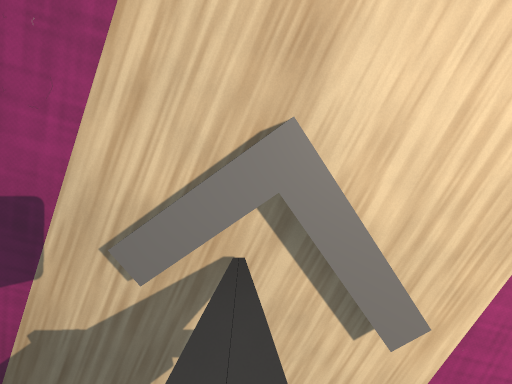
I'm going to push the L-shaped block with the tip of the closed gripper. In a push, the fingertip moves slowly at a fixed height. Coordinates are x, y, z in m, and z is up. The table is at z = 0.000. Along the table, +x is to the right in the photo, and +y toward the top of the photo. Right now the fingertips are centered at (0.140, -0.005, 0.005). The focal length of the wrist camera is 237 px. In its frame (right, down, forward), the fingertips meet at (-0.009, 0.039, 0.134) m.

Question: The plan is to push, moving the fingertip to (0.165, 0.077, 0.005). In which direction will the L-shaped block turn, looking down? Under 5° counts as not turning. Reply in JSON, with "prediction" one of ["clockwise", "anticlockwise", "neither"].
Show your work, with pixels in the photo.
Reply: The push goes from (239, 261) to (287, 107).
In the photo, it goes mostly up.
The center of mass is at (285, 231).
The push's line passes left of the center of mass.
Pushing up, left of the center of mass, turns it clockwise.
Answer: {"prediction": "clockwise"}

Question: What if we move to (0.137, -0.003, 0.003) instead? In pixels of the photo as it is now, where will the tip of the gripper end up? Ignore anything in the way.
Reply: (234, 256)
